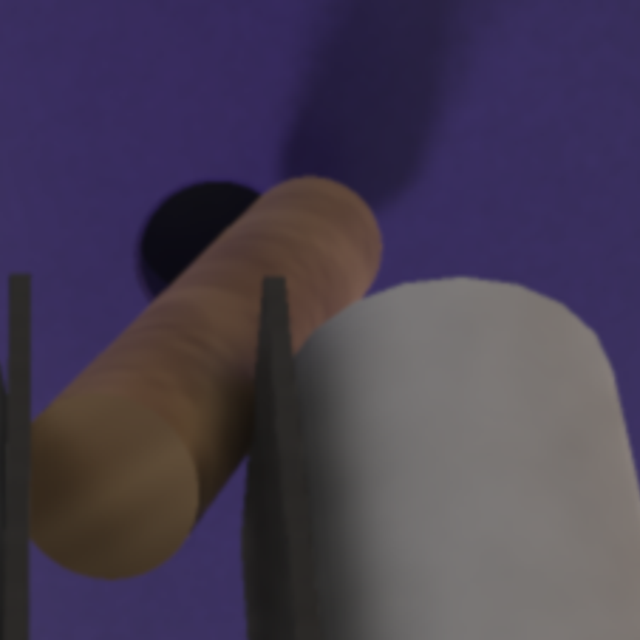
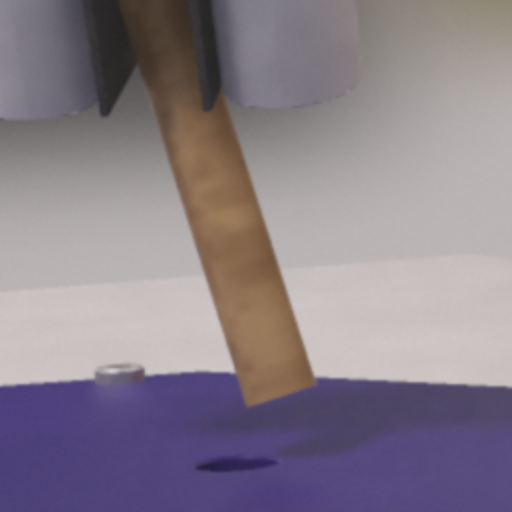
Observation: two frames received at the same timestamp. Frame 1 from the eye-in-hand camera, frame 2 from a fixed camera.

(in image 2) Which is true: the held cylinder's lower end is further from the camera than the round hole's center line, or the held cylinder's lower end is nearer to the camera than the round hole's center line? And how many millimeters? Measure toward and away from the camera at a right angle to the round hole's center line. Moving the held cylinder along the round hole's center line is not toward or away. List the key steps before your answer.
Image 2: tip at (281, 395), round hole at (236, 463)
Image 1: tip at (311, 247), round hole at (216, 256)
Let g be the gap along the axis, d the offset away from image 2's camera, and s the offset to the right in image 2
s ≈ 4.7 mm
In image 2 it looks 6.1 mm out along the axis: 0.98 g + 0.17 d = 6.1
In image 1 it looks 0.5 mm out along the axis: 0.31 g - 0.95 d + 0.04 s = 0.5
Solving: g = 5.9 mm, d = 1.6 mm
So: 1.6 mm further

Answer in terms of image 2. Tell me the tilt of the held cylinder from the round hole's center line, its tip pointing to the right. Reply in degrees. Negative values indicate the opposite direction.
15

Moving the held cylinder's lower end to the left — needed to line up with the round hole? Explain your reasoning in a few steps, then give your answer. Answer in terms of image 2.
Tip at (281, 395), round hole at (236, 463)
Gap along the axis ≈ 6.0 mm
Pushed straight in, it lands at (285, 457)
Its miss has a component of 48.7 px to the right
Scale that way ≈ 10.39 px/mm
Offset = 48.7 / 10.39 = 4.7 mm
So: Yes

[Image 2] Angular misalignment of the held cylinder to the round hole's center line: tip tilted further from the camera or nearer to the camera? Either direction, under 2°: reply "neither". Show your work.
If it were straight, the held cylinder would be seen about 82° from end-on
It's seen about 89° from end-on
Its tail end leans 89 - 82 = 7° further from the camera, so its tip points nearer to the camera
So: Nearer

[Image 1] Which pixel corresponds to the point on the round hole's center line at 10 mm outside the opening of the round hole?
(228, 316)

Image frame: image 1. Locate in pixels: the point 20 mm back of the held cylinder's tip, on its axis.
(230, 340)

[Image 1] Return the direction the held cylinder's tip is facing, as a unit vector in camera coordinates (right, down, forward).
[0.30, -0.27, 0.91]

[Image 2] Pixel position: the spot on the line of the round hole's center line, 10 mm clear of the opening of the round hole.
(230, 359)

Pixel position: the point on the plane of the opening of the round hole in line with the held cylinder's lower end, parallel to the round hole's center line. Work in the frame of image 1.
(300, 213)

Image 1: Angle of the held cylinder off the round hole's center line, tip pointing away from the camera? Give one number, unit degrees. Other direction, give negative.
9

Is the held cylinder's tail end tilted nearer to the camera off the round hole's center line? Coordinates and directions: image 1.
Yes
